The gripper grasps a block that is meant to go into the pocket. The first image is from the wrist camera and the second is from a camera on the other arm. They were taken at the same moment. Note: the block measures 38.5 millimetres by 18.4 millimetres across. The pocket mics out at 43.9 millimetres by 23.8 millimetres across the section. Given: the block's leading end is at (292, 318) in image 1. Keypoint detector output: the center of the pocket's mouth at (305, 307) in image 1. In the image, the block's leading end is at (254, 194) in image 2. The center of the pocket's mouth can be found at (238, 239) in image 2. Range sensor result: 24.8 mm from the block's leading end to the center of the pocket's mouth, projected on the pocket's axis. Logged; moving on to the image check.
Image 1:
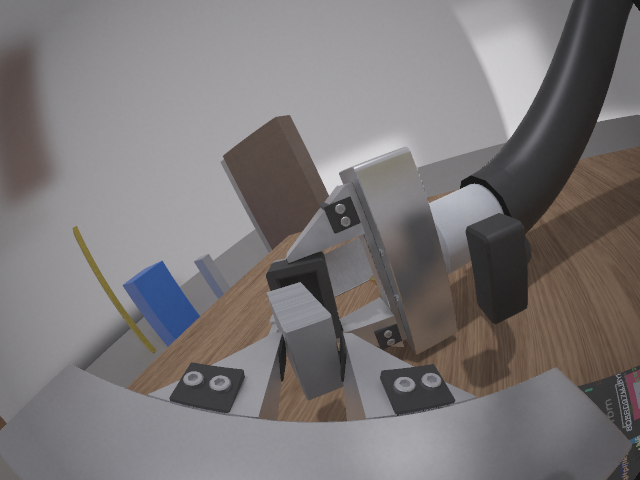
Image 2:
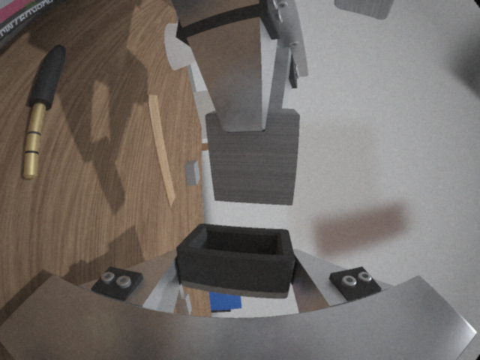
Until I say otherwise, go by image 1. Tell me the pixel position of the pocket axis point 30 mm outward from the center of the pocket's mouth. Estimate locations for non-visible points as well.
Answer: (303, 333)

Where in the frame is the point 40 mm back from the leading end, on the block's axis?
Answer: (316, 358)

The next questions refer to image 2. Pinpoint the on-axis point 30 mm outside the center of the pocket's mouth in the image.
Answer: (239, 185)

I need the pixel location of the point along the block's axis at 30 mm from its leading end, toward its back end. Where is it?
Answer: (254, 138)

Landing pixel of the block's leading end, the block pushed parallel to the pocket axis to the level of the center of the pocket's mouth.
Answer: (253, 237)

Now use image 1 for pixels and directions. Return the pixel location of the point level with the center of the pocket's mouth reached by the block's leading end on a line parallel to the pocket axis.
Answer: (295, 298)

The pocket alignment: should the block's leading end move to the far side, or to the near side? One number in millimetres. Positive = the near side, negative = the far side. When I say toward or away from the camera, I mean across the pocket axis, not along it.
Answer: -5.4

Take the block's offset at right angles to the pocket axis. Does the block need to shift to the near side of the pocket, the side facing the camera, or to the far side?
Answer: far

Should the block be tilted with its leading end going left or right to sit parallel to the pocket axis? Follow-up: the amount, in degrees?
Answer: Right, 18°

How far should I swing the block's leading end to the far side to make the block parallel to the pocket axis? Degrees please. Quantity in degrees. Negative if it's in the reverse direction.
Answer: -7

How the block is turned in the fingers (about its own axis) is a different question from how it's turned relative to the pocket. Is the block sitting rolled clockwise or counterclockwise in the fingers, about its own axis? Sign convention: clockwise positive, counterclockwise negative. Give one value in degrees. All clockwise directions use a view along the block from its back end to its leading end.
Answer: -13

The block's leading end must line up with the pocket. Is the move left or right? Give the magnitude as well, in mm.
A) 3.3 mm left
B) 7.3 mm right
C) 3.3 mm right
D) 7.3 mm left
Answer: B
